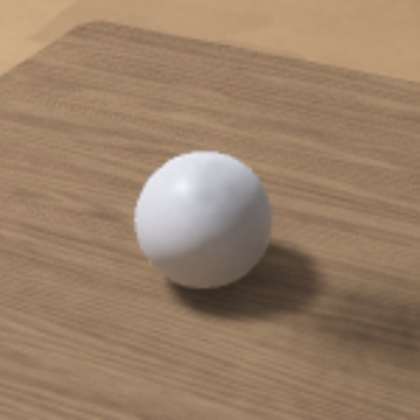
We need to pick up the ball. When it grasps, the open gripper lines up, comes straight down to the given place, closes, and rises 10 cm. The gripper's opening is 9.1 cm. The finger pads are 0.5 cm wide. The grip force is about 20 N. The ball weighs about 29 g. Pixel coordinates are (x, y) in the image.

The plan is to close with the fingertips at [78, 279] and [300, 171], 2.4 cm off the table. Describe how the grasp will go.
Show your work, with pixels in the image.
Way in: clear.
The fingers overlap it by 2.2 cm from their tips.
Width at the pads: 4.5 cm
Once gripped, the pads press on it about 5° from head-on.
Weight: about 29 g
Center of mass: [204, 219], 0.1 cm horizontally from the middle of where it's gripped
The pads can hold that.
Answer: It's held firmly, and lifts cleanly.
